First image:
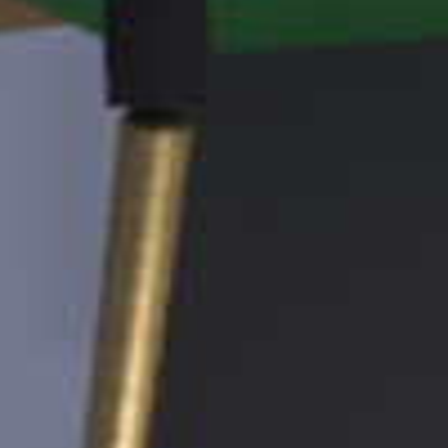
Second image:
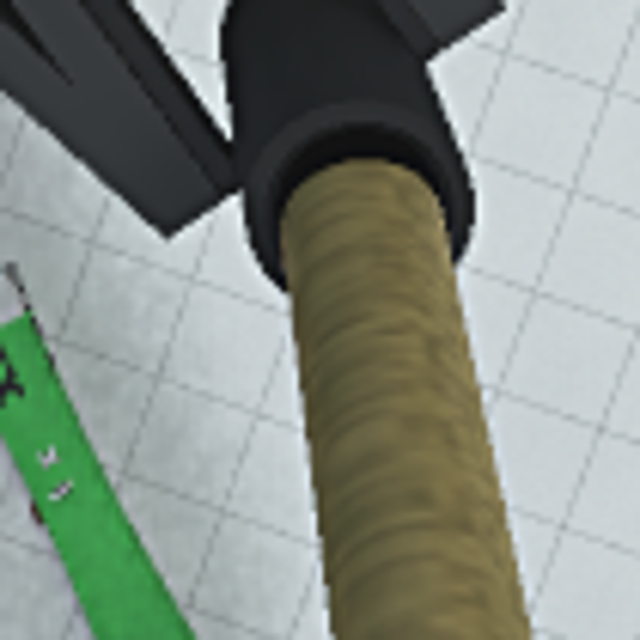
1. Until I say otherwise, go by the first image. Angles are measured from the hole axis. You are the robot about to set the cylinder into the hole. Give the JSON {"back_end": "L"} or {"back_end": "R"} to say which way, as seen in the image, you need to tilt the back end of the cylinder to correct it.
{"back_end": "R"}

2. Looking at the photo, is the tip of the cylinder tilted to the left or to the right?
To the right.

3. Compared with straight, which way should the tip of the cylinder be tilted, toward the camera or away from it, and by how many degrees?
Away from the camera, 13°

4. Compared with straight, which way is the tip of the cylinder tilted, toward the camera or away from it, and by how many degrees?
Toward the camera, 13°
